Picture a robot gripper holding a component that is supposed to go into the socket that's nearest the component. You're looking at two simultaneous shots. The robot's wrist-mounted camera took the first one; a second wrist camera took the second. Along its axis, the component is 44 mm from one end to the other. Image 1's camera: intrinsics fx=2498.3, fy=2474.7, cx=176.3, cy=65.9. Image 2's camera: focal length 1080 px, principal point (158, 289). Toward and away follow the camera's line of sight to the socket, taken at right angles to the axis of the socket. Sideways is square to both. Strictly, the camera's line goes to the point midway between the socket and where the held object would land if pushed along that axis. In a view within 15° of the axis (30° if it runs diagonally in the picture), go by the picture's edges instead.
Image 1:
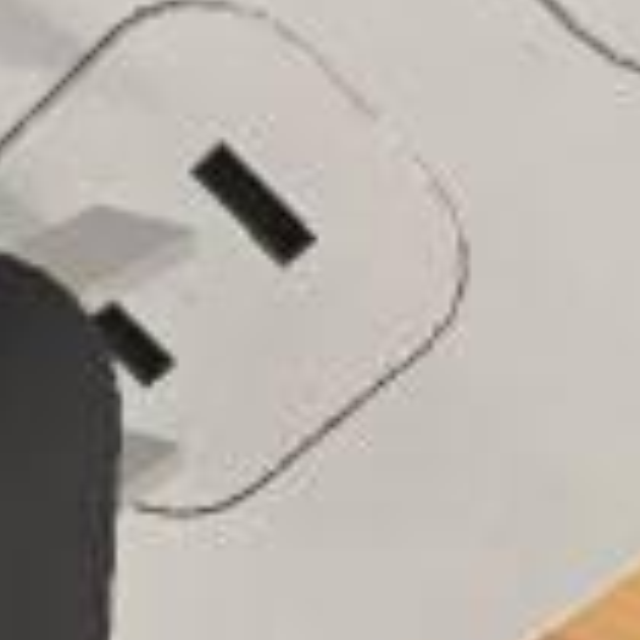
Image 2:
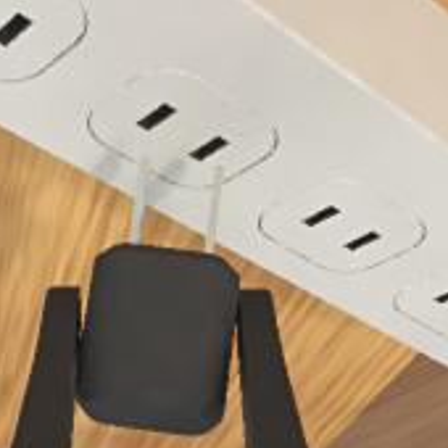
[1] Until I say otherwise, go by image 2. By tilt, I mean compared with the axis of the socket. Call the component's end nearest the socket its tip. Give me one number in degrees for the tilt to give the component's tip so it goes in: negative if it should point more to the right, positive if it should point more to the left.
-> +6°
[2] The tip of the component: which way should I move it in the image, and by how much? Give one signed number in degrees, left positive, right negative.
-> 6°
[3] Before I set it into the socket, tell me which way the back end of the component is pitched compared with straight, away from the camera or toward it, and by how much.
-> Away from the camera by 10°
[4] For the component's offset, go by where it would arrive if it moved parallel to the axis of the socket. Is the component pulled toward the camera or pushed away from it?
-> pulled
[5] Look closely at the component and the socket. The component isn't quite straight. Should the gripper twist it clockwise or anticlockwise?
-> clockwise
